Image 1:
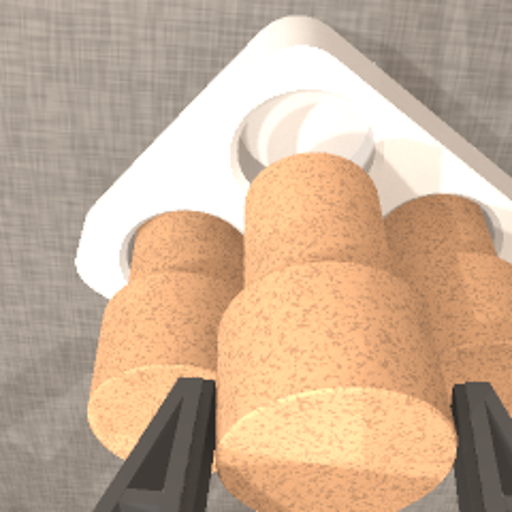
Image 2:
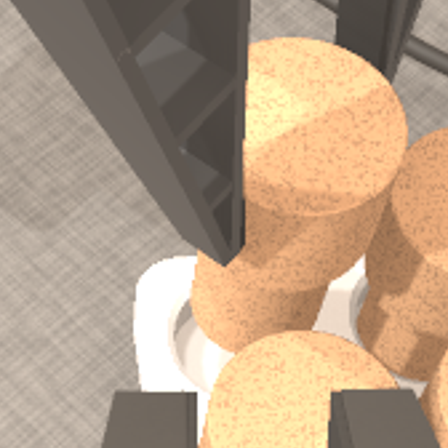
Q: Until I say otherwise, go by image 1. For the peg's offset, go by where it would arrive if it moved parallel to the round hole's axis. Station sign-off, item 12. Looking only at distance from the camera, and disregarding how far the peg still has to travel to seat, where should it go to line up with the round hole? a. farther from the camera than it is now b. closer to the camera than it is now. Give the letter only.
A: b
